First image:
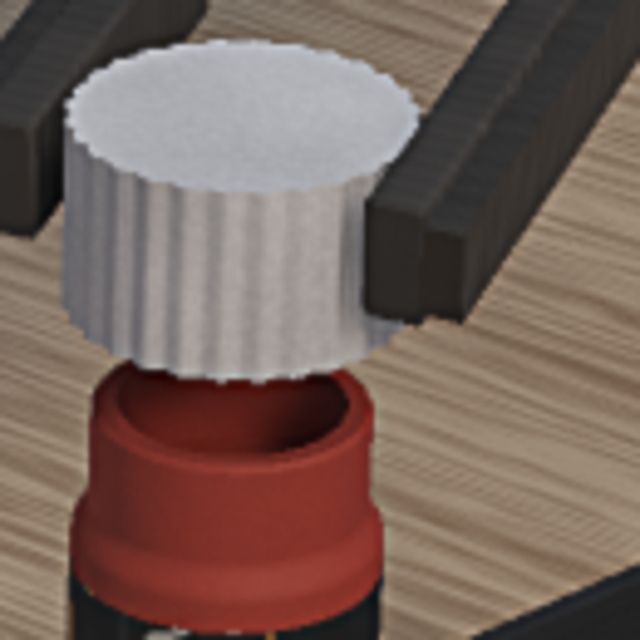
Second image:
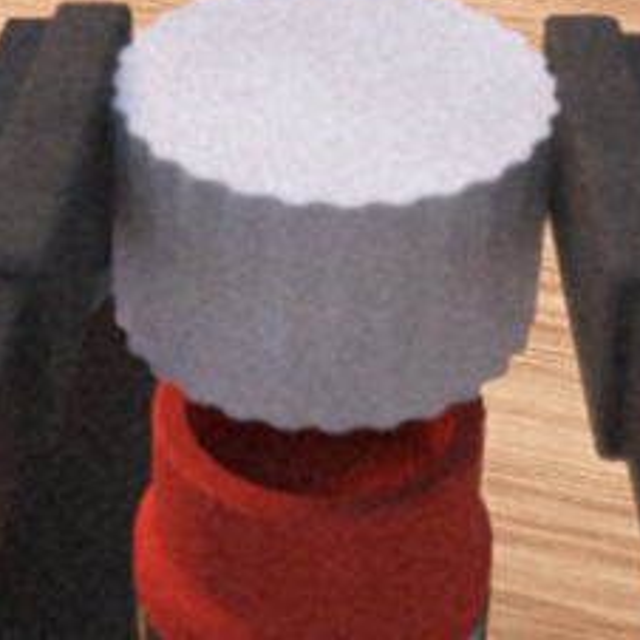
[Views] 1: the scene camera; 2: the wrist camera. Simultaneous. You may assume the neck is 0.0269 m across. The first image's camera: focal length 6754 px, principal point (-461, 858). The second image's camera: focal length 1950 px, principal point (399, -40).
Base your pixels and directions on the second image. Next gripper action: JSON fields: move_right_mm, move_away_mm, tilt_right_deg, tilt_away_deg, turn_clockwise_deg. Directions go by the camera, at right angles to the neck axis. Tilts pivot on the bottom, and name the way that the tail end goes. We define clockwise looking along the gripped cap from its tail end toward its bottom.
{"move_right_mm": 0.0, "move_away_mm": -0.2, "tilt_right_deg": 0, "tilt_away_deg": 0, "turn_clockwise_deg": 0}
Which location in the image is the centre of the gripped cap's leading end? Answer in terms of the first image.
(235, 299)
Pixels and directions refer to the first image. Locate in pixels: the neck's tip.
(232, 401)
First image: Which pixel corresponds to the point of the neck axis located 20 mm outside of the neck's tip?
(240, 211)
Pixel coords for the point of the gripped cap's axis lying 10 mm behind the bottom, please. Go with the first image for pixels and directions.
(239, 204)
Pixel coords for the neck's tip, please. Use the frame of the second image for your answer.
(320, 402)
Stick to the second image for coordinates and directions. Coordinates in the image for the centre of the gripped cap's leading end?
(325, 291)
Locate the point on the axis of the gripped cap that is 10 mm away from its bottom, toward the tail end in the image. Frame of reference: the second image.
(331, 184)
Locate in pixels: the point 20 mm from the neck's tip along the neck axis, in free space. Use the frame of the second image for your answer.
(330, 195)
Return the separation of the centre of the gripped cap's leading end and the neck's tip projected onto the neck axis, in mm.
10.9 mm
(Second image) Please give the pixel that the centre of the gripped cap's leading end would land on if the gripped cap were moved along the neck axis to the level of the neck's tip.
(320, 401)
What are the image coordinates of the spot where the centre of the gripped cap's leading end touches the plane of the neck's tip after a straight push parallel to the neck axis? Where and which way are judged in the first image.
(231, 402)
